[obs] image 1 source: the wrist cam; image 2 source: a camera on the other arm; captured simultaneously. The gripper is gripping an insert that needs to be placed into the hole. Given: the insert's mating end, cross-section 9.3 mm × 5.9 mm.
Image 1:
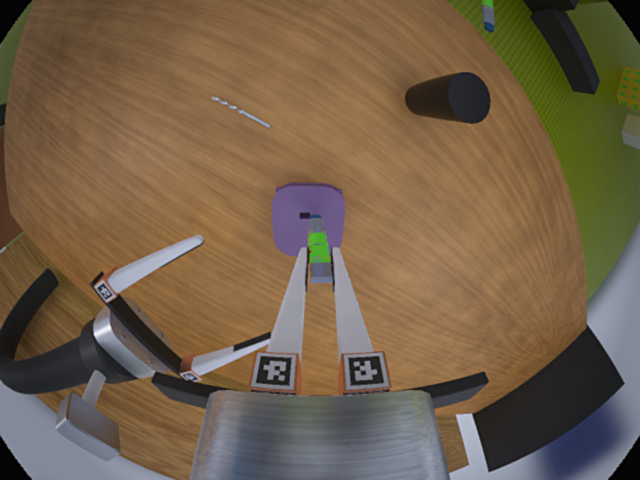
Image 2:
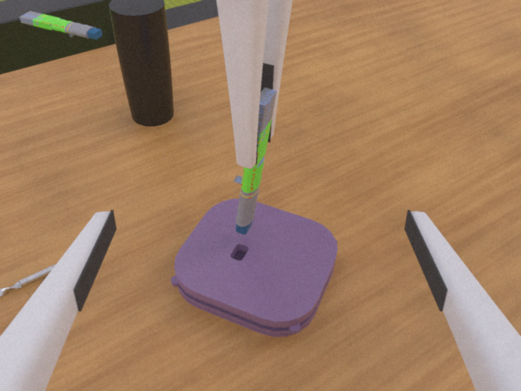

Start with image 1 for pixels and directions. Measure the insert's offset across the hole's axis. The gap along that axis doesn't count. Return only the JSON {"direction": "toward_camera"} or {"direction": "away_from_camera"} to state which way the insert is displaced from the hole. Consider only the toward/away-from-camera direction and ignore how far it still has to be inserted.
{"direction": "toward_camera"}

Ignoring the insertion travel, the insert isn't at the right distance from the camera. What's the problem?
It's too close to the camera.

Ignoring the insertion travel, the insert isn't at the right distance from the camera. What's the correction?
Move it farther from the camera.

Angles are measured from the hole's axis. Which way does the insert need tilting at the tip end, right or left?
Right

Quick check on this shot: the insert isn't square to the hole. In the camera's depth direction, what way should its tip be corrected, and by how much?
Away from the camera, 5°

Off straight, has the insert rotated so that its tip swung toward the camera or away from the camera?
Toward the camera

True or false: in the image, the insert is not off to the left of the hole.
True

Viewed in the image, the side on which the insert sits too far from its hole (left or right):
Right
